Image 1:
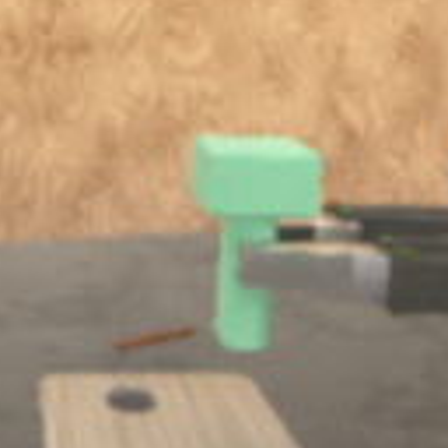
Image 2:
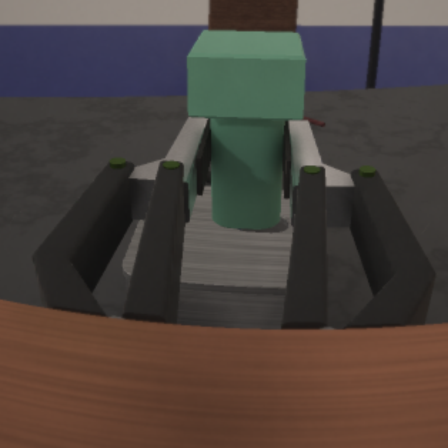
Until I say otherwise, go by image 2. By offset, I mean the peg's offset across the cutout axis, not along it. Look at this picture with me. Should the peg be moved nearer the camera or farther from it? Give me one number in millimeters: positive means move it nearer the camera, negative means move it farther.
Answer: -36.2 mm
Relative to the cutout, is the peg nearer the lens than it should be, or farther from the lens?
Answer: Nearer
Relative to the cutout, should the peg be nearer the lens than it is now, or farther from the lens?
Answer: Farther
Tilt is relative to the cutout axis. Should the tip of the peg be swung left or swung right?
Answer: It should be swung left.
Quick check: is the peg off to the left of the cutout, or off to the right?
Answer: It's off to the left.
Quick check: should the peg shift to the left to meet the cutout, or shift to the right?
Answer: It should shift to the right.
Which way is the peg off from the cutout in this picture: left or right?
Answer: left
